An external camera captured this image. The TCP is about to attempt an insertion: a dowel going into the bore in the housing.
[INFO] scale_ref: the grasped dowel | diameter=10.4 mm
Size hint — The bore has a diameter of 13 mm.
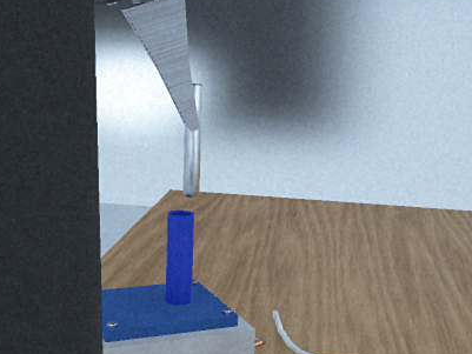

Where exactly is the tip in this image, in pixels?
(190, 197)
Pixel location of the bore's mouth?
(180, 213)
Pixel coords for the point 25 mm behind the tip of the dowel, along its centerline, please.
(192, 158)
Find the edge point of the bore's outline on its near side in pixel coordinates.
(180, 215)
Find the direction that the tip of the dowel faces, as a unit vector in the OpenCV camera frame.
[-0.05, 0.97, 0.25]
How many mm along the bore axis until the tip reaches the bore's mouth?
12 mm
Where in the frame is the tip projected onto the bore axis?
(181, 195)
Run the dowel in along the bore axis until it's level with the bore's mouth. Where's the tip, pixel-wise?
(190, 215)
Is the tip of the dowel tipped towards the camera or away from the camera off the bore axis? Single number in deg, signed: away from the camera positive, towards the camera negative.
0.0
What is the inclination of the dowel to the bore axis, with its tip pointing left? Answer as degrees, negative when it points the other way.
0.0
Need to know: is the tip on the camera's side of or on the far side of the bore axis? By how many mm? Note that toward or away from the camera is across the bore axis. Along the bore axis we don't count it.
Can't tell exactly from this view: probably between 11 mm to the camera's side and 3 mm to the far side. A closer look or another angle would help.
